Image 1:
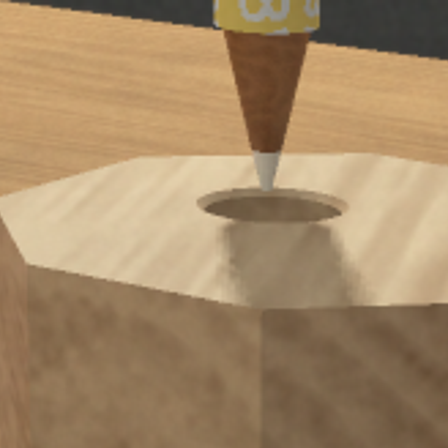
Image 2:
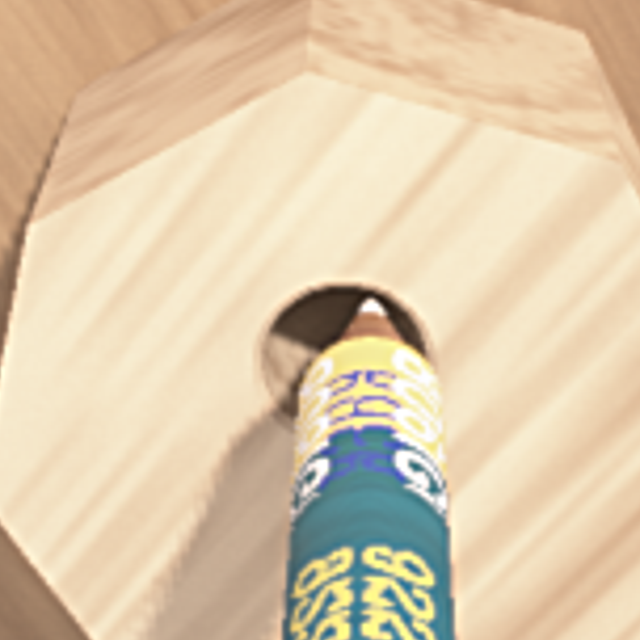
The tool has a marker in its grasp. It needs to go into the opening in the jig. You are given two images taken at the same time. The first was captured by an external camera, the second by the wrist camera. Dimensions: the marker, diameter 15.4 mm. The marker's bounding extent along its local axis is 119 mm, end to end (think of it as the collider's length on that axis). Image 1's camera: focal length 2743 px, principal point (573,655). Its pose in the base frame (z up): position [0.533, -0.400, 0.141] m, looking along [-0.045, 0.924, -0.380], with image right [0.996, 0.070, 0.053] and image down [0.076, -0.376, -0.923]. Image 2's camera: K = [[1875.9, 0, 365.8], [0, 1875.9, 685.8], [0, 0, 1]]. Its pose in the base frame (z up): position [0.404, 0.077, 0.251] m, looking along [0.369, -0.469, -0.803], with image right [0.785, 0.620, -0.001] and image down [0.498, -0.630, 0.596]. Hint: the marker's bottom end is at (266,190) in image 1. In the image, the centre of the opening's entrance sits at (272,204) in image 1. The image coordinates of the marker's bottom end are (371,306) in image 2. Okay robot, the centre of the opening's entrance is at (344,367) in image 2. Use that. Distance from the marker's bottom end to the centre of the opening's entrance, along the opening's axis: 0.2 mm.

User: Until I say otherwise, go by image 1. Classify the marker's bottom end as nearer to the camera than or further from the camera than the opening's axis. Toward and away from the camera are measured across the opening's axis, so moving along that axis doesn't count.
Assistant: Further
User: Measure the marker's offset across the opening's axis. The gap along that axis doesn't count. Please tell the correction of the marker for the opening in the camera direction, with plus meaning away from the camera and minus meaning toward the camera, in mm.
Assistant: -8.6 mm
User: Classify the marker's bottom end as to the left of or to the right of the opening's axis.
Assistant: Left
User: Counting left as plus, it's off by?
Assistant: 1.0 mm
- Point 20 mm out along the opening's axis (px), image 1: (274,67)
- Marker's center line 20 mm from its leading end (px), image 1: (266,55)
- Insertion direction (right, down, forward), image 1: [-0.05, 0.92, 0.38]
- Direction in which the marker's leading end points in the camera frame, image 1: [-0.04, 0.93, 0.37]
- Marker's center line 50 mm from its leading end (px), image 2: (369,526)
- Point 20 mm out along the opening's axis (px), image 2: (342,449)
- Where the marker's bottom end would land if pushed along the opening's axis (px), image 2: (371,306)
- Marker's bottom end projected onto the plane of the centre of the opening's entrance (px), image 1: (266,191)
